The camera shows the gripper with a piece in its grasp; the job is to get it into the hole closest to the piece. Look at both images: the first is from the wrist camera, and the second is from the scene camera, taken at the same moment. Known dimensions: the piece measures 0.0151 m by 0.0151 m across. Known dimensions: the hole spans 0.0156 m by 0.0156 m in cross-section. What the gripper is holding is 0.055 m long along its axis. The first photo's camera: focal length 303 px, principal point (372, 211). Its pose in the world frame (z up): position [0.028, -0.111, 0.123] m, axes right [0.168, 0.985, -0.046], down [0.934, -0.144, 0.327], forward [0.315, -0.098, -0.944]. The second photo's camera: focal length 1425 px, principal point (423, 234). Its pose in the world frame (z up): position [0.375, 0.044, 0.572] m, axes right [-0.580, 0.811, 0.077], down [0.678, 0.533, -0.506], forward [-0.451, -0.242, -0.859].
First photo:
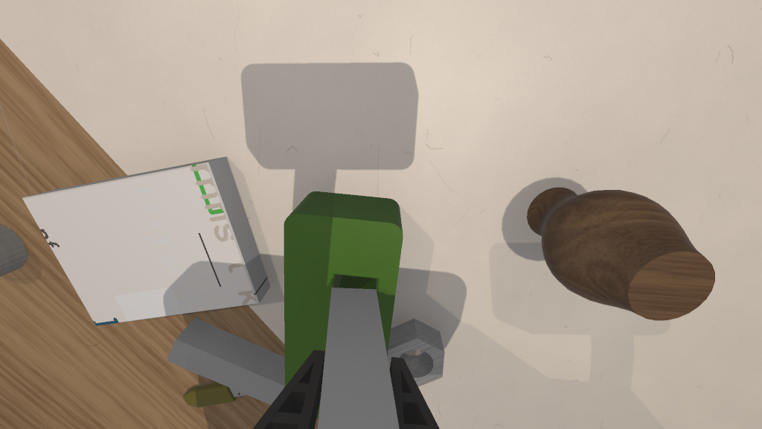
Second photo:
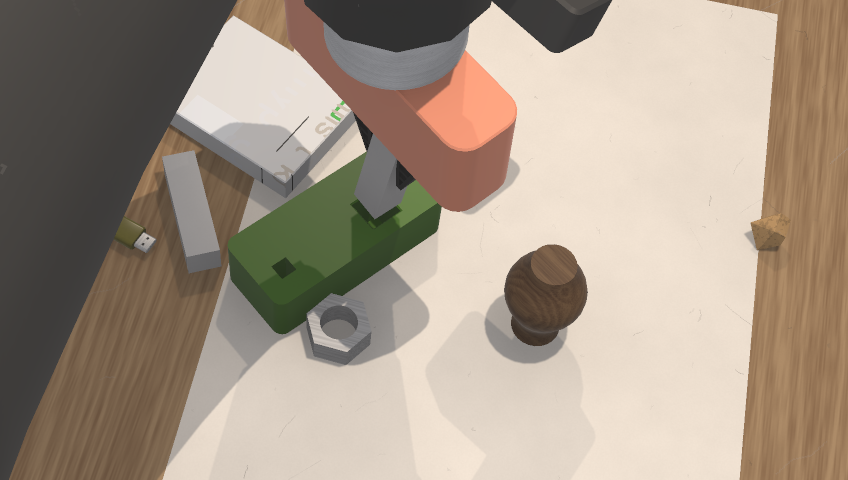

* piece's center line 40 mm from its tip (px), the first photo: (355, 415)
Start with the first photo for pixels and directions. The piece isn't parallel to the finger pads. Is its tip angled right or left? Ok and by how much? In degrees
left, 6°
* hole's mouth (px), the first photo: (354, 295)
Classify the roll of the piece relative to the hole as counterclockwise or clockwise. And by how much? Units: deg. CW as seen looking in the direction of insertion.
0°
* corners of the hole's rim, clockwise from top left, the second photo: (351, 204), (378, 186), (400, 210), (373, 228)
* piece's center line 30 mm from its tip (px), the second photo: (389, 165)
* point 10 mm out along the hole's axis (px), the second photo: (377, 195)
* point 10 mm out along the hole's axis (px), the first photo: (351, 313)
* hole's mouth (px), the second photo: (376, 207)
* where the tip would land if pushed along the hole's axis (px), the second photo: (376, 207)
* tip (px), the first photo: (352, 307)
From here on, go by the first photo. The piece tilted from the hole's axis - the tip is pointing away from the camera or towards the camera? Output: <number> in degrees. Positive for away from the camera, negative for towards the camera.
+4
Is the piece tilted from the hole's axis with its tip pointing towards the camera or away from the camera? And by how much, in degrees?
away, 4°
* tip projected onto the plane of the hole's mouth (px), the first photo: (354, 295)
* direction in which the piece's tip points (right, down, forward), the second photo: [-0.19, 0.45, 0.87]
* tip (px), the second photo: (377, 198)
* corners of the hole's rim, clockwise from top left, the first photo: (334, 275), (377, 279), (373, 315), (332, 311)
